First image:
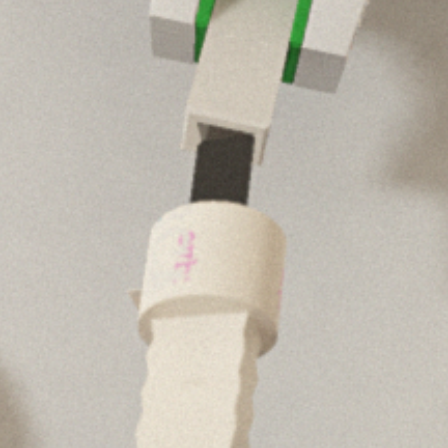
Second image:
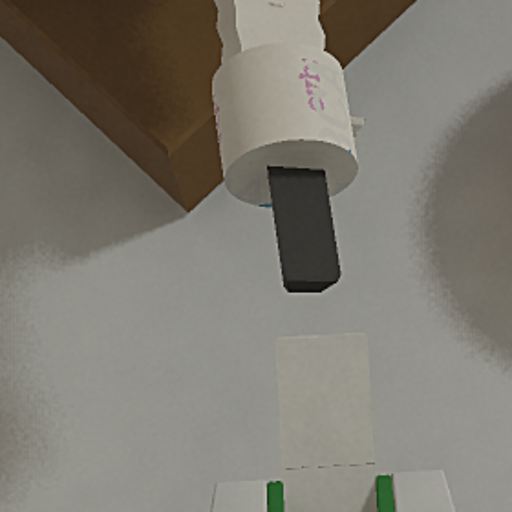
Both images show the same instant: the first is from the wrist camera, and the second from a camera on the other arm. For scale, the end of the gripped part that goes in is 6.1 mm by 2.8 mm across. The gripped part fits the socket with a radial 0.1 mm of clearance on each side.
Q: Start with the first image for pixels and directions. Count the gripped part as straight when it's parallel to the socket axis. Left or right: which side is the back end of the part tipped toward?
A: Right

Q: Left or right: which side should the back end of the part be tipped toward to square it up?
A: Left

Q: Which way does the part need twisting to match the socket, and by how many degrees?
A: Clockwise, 22°

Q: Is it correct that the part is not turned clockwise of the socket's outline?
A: Yes

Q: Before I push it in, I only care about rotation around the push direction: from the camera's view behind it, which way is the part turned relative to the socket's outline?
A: Counterclockwise

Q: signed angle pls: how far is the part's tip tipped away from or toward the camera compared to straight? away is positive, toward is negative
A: -9°

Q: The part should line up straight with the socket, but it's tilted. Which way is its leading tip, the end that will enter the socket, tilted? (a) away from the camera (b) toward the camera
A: b

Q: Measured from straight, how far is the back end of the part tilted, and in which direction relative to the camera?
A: 9°, away from the camera

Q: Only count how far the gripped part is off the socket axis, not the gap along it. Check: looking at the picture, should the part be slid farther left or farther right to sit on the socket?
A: Farther left

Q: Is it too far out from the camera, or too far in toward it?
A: Too far in toward the camera, 3.3 mm.

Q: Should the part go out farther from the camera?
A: Yes

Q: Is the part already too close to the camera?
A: Yes
